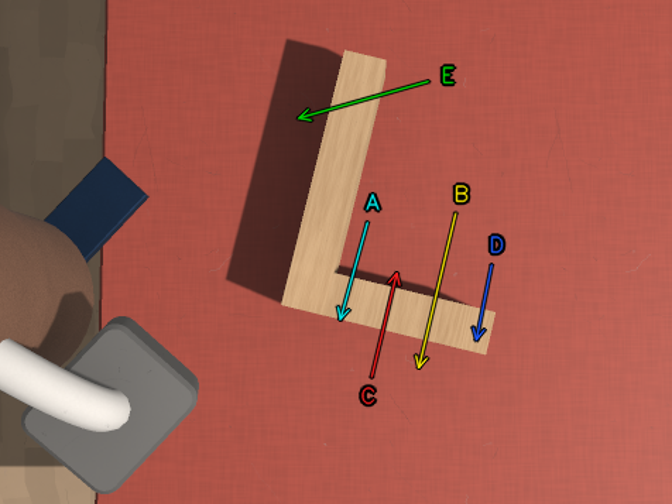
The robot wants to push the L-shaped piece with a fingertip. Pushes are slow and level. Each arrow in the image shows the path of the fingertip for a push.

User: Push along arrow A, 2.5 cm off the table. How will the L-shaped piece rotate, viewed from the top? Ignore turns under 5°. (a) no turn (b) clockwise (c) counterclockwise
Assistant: a
